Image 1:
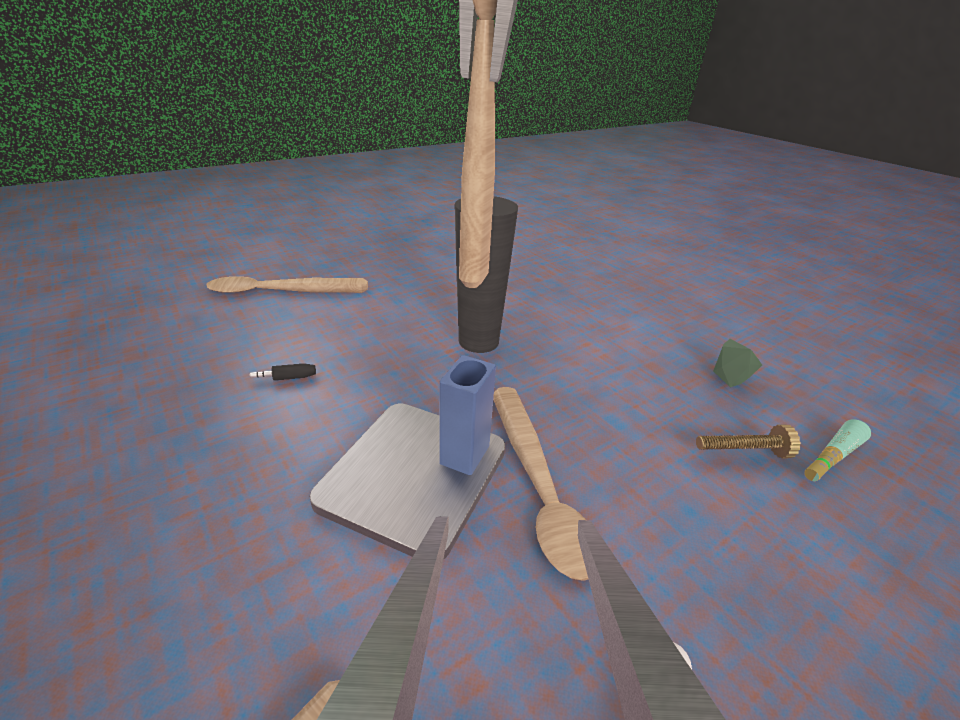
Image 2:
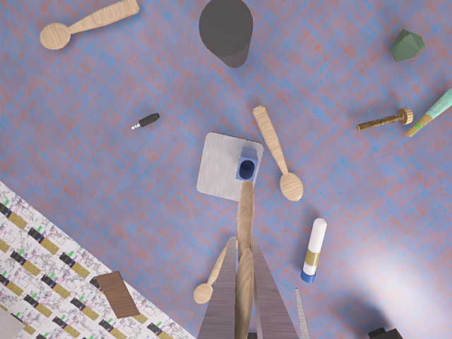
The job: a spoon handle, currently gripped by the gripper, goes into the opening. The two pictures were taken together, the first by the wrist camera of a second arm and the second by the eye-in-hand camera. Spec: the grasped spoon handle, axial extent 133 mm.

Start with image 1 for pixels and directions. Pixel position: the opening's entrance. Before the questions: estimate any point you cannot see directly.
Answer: [468, 372]
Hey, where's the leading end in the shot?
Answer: [473, 283]
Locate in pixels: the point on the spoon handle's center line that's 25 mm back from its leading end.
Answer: [476, 225]
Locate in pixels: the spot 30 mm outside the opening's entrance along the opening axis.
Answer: [471, 318]
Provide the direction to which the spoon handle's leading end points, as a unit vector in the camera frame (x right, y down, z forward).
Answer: [-0.05, 0.82, 0.57]
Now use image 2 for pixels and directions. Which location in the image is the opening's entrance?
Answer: [246, 169]
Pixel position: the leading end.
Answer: [246, 187]
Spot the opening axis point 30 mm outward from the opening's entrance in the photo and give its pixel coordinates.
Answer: [246, 179]
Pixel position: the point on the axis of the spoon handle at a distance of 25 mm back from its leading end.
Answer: [246, 199]
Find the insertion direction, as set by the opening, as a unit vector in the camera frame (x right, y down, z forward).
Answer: [0.09, -0.26, 0.96]
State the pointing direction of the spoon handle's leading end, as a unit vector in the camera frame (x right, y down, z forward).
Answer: [0.09, -0.26, 0.96]
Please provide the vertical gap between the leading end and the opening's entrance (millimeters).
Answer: 48.3
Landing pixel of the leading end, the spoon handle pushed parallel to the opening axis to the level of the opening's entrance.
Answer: [247, 171]
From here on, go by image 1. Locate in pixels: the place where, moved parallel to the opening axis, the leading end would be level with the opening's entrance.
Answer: [469, 374]
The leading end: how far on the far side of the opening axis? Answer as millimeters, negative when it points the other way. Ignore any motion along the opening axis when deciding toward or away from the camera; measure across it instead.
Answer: -1.5
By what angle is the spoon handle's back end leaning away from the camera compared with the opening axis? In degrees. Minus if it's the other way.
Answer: 0
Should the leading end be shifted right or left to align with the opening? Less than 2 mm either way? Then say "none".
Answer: none
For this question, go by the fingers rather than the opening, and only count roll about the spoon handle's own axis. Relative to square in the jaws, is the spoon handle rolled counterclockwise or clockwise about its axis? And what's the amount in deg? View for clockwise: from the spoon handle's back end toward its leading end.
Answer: 12° clockwise
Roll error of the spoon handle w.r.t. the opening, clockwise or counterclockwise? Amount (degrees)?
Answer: 0°
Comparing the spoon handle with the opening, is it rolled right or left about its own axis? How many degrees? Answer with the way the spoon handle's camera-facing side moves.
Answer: 0°
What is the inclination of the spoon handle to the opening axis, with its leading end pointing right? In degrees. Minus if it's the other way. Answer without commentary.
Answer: 0
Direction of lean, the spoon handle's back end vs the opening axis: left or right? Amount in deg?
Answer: 0°
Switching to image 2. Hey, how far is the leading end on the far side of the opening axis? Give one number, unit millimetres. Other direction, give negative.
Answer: +1.4
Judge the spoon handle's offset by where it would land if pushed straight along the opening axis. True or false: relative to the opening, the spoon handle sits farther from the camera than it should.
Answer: True
